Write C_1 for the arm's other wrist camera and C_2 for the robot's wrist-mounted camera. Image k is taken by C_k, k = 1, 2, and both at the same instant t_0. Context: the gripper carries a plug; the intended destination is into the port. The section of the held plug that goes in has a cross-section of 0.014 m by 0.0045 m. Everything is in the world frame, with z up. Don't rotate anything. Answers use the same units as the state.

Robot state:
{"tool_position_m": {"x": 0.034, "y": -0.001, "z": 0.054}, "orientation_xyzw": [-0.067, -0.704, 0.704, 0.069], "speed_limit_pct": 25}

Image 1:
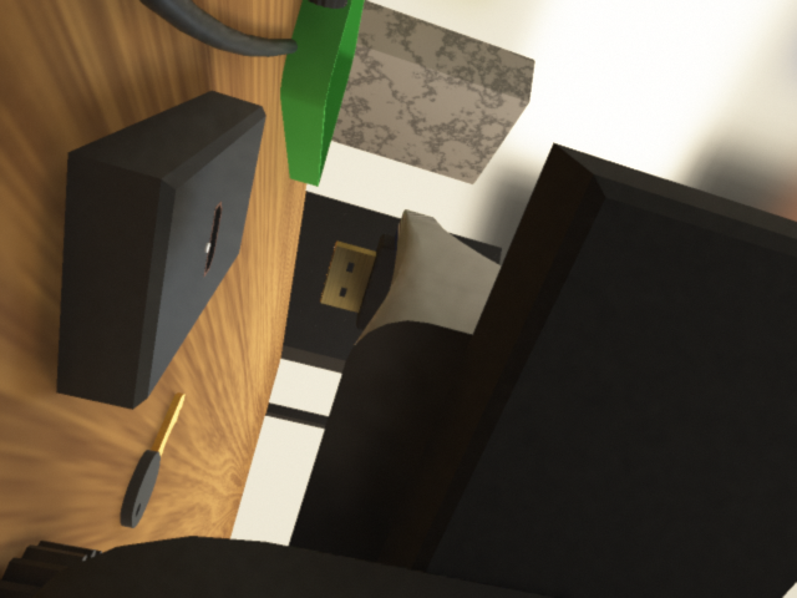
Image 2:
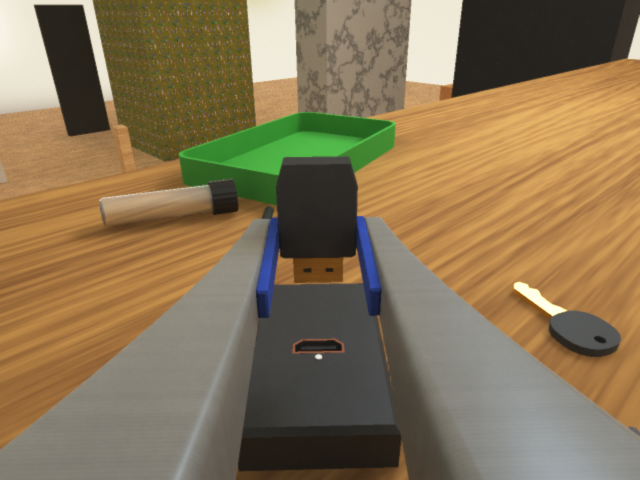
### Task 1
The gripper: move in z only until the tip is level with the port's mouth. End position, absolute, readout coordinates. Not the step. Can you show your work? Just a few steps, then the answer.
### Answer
Now at {"x": 0.034, "y": -0.001, "z": 0.054}
Move by {"x": 0.000, "y": 0.000, "z": -0.025}
x: 0.034 + 0.000 = 0.034
y: -0.001 + 0.000 = -0.001
z: 0.054 - 0.025 = 0.029
=> {"x": 0.034, "y": -0.001, "z": 0.029}
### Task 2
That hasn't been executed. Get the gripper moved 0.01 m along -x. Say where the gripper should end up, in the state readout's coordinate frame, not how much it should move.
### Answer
{"x": 0.024, "y": -0.001, "z": 0.054}
